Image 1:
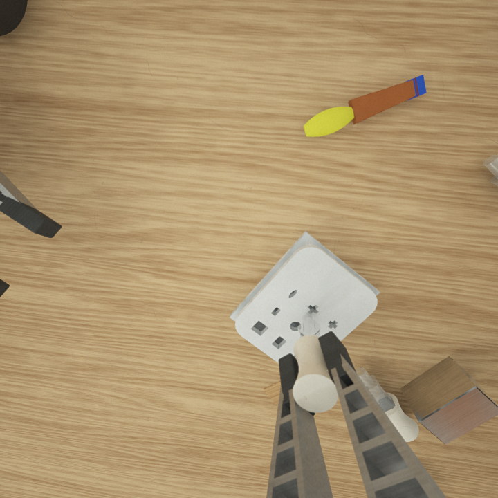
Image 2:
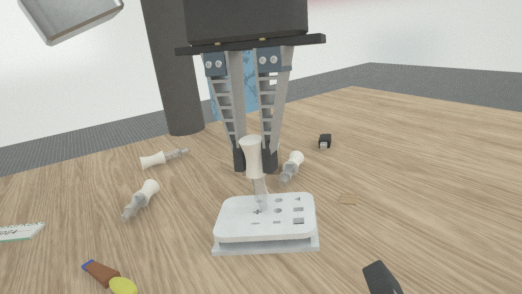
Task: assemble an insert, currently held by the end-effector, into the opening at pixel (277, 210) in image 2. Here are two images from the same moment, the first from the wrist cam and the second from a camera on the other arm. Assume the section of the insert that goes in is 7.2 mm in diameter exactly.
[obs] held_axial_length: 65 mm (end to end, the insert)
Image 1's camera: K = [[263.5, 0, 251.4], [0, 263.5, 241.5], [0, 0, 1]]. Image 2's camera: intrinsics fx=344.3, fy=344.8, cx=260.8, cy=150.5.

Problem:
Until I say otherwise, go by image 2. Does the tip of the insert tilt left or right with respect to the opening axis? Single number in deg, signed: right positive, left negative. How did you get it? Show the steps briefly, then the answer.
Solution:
Tip at (263, 208)
50 mm back along its center line: (253, 157)
If it were straight, that would be at (256, 153)
The difference has a component of 2.6 px left
At about 1.27 px/mm, that's 2.6 / 1.27 = 2.0 mm
Its rear end leans asin(2.0 / 50) = 2° that way, so its tip points right
Answer: 2
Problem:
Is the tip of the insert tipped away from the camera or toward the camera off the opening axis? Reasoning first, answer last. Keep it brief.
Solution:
If it were straight, the insert would be seen about 59° from end-on
It's seen about 53° from end-on
Its rear end leans 59 - 53 = 6° toward the camera, so its tip points away from the camera
Answer: Away
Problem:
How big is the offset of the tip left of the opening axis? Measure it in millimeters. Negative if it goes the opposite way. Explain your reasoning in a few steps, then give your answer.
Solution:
Tip at (263, 208), opening at (277, 210)
Gap along the axis ≈ 2.7 mm
Pushed straight in, it lands at (264, 211)
Its miss has a component of 13.3 px left
Scale that way ≈ 1.18 px/mm
Offset = 13.3 / 1.18 = 11.3 mm
Answer: 11.3
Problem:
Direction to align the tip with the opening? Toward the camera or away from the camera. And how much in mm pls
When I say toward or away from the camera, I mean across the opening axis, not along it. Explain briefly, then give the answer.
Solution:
Image 2: tip at (263, 208), opening at (277, 210)
Image 1: tip at (308, 318), opening at (295, 326)
Let g be the gap along the axis, d the offset away from image 2's camera, and s the offset to the right in image 2
s ≈ -11.2 mm
In image 2 it looks 3.3 mm out along the axis: 0.85 g + 0.52 d + 0.01 s = 3.3
In image 1 it looks 8.8 mm across the axis (right is positive): 0.77 d - 0.63 s = 8.8
Solving: g = 2.6 mm, d = 2.3 mm
Answer: Toward, 2.3 mm
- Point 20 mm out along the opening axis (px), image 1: (298, 346)
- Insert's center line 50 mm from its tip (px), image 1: (312, 368)
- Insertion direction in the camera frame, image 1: [0.09, -0.29, 0.95]
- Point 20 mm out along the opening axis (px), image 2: (275, 189)
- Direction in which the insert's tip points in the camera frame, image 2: [0.16, 0.87, 0.47]
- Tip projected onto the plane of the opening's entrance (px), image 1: (307, 315)
